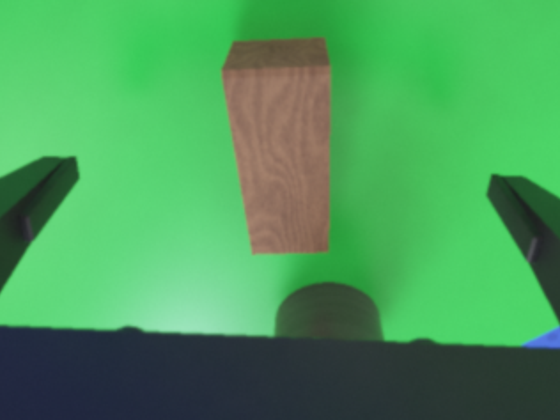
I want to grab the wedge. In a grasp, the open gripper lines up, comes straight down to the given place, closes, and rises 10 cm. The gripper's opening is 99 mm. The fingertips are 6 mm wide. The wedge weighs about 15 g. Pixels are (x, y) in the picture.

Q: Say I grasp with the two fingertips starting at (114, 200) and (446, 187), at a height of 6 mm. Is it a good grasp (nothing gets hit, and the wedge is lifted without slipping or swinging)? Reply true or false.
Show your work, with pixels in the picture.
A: Way in: clear.
The fingers overlap it by 6 mm from their tips.
Width at the pads: 24 mm
Once gripped, the pads press on it head-on.
Weight: about 15 g
Center of mass: (282, 138), 20 mm horizontally from the middle of where it's gripped
The pads can hold that.
Answer: true
